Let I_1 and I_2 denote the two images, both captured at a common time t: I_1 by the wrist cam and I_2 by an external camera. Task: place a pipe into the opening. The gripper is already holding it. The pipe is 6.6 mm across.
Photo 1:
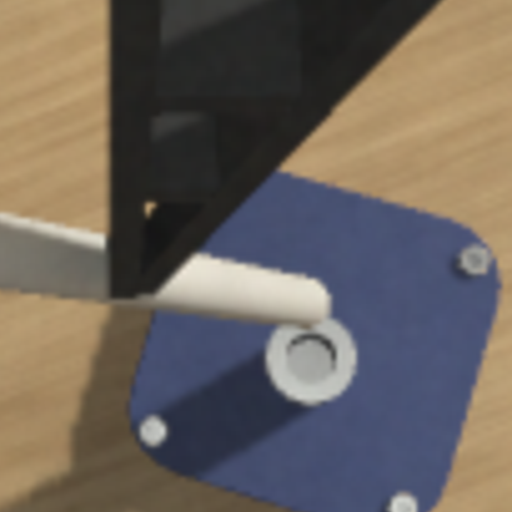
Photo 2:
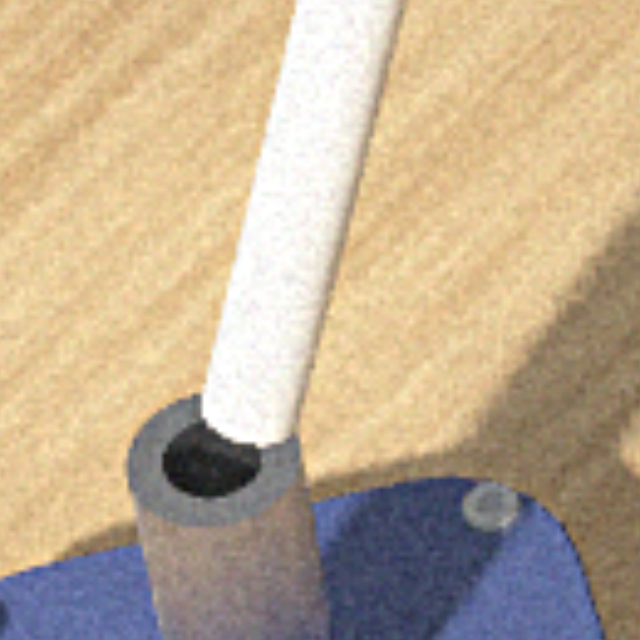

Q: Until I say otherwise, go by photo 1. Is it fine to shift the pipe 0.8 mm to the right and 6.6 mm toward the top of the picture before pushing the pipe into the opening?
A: No. That move goes the wrong way. Tilt the pipe's back end 21 degrees to the right, pivoting on its tip. Move the pipe 0.8 mm to the right and 6.6 mm toward the bottom of the picture. Then guide it straight in.
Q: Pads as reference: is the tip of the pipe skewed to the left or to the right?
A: right
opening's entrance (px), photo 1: [311, 358]
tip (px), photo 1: [305, 303]
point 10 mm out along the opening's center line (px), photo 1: [312, 354]
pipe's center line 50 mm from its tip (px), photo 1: [137, 275]
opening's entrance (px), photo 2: [213, 458]
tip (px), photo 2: [250, 411]
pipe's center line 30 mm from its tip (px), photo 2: [343, 39]
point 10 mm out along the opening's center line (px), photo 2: [194, 361]
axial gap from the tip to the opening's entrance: 10.7 mm
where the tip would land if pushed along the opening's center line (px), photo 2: [269, 515]
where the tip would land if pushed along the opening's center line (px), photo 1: [304, 309]
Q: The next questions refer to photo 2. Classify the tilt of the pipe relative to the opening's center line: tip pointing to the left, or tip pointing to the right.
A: left
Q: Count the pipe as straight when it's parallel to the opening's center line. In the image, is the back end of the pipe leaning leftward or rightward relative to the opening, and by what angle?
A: Rightward, 19°
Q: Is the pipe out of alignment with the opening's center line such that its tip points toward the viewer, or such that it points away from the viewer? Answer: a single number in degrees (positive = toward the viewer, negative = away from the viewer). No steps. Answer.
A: 8
